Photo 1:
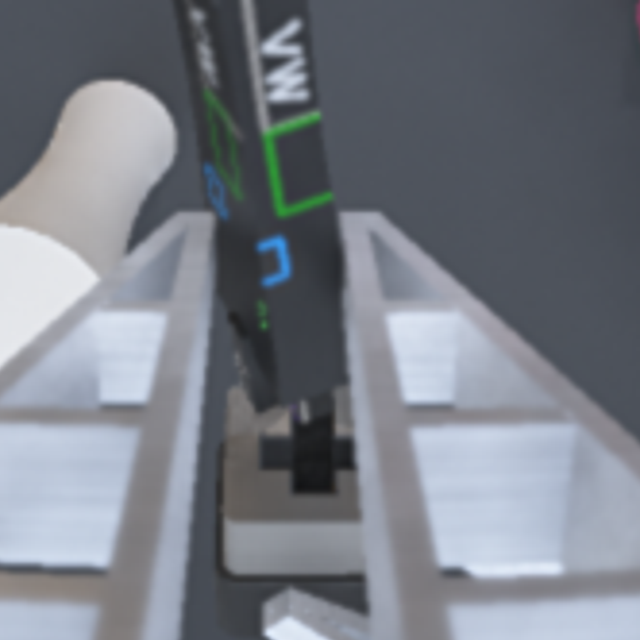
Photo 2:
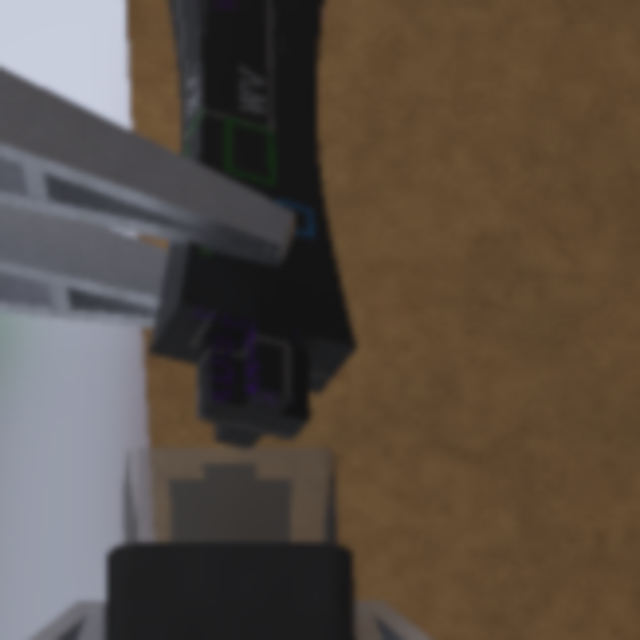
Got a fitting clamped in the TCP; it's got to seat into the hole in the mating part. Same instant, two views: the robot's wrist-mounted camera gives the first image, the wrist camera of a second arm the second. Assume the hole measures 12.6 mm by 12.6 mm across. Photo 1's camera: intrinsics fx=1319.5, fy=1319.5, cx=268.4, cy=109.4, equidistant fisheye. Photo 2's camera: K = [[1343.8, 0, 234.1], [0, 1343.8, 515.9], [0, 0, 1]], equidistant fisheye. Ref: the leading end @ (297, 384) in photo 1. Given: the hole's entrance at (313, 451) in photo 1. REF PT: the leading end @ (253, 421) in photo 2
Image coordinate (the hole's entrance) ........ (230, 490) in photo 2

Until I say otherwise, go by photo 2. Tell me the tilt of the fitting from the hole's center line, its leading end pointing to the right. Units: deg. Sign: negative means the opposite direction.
0

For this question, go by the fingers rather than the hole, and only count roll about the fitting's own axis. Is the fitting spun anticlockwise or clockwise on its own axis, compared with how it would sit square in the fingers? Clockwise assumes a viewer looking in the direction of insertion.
Anticlockwise

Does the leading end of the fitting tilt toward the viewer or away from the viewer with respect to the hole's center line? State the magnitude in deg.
Toward, 7 degrees

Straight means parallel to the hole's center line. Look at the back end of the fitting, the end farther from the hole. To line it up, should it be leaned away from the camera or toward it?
Toward it

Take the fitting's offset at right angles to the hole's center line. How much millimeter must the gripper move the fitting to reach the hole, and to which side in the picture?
3 mm to the left

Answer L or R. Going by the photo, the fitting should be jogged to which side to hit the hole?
L

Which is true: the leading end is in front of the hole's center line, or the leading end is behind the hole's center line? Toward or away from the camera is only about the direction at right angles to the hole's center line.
Behind

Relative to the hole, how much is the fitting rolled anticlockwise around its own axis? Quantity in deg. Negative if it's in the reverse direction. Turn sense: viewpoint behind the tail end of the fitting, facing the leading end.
23
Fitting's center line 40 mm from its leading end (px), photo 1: (252, 111)
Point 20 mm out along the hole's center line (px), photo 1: (316, 337)
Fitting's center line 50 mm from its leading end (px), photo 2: (248, 113)
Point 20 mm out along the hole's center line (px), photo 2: (230, 331)
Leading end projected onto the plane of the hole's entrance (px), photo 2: (254, 497)
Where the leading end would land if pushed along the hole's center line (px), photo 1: (296, 435)

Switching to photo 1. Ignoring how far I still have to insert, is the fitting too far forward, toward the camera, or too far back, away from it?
It's too far back.

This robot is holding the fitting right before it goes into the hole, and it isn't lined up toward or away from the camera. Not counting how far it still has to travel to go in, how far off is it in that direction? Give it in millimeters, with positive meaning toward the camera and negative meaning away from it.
-3 mm

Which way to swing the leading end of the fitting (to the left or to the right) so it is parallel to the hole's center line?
Left

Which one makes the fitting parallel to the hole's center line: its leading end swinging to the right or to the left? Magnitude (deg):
Left, 7 degrees
